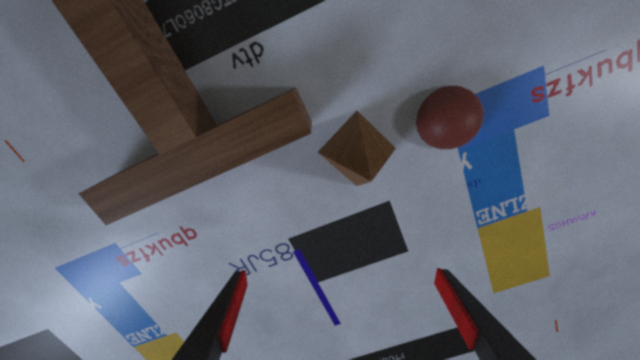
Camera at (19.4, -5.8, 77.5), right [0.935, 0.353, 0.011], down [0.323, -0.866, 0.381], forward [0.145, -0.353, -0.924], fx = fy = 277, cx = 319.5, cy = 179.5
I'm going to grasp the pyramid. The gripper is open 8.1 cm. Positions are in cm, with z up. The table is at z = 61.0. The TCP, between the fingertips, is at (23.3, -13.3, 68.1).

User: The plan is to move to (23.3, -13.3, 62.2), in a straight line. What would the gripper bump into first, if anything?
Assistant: Nothing

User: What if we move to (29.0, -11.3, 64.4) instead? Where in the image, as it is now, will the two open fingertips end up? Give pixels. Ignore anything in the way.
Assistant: (370, 231) and (514, 230)

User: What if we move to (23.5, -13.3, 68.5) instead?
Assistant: (247, 284) and (440, 282)

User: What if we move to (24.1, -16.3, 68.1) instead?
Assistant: (246, 328) and (417, 326)

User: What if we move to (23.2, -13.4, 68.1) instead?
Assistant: (242, 278) and (430, 276)

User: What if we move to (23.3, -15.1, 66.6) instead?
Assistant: (243, 282) and (403, 280)

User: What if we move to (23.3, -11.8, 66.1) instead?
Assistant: (264, 225) and (433, 223)

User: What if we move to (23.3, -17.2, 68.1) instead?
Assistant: (226, 337) and (394, 335)

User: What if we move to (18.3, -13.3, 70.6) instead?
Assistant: (77, 289) and (329, 286)
